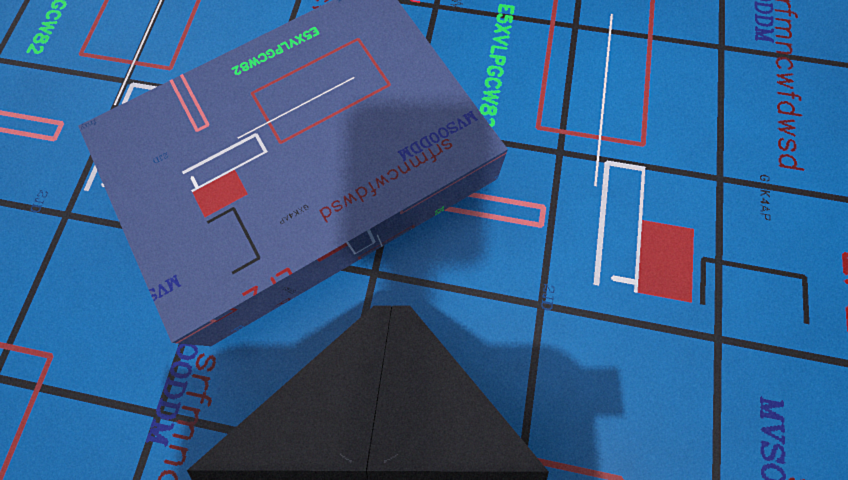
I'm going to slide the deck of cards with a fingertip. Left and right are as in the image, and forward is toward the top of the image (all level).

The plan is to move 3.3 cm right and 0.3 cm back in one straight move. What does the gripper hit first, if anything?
Nothing

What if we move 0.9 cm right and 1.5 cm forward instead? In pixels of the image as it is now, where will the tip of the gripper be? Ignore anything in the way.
(428, 260)

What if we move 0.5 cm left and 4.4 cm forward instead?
(377, 160)

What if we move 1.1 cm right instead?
(436, 318)

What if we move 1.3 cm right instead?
(444, 318)
